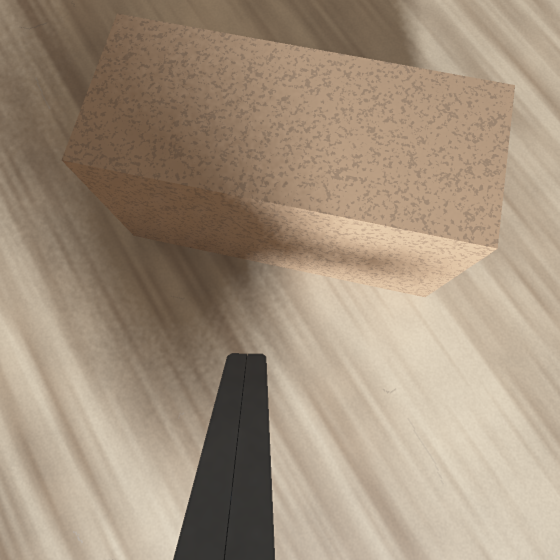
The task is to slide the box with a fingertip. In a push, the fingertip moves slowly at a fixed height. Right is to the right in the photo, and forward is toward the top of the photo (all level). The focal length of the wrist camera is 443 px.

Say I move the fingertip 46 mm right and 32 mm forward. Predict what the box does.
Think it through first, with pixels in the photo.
The push goes from [247, 359] to [408, 247].
In the photo, it goes mostly right.
The center of mass is at [290, 173]. Projected to the push's height, it's at [290, 188].
The push's line passes below the center of mass.
Pushing right, below the center of mass, turns it counterclockwise.
Answer: It slides, and turns counterclockwise by about 10° (seen from above).
